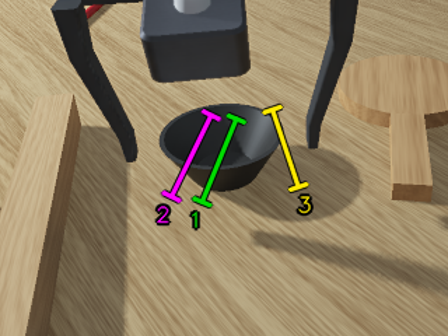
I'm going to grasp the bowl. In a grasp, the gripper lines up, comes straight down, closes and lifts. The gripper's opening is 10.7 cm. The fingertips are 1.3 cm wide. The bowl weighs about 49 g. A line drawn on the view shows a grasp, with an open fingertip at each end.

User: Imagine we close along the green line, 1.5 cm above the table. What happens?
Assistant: It's held firmly, and lifts cleanly.
